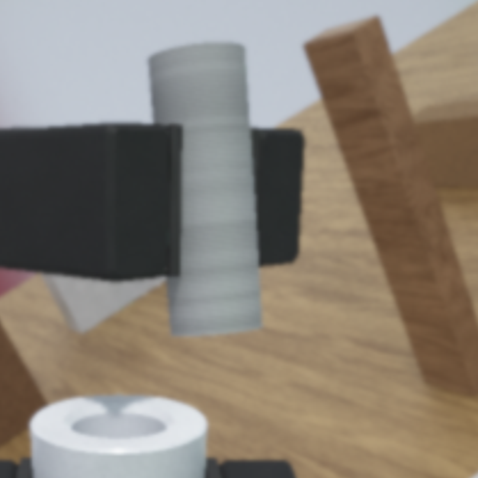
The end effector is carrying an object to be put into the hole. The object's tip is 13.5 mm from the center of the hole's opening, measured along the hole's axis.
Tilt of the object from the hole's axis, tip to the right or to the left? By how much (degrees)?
6.0° right

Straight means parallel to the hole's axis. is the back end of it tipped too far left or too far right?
left

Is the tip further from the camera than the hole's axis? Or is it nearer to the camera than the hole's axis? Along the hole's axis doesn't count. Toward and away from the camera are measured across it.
Further

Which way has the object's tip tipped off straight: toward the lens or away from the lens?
Toward the lens, by 9.1°.

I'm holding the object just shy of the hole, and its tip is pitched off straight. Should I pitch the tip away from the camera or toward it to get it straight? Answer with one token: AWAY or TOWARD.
AWAY

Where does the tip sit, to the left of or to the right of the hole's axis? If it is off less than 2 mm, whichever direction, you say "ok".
Right

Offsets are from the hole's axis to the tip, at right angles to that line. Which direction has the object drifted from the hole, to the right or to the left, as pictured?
It has drifted to the right.

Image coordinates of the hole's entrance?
(118,420)

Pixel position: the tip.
(216,330)

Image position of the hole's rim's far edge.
(121,405)

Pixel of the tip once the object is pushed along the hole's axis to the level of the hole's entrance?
(213,405)
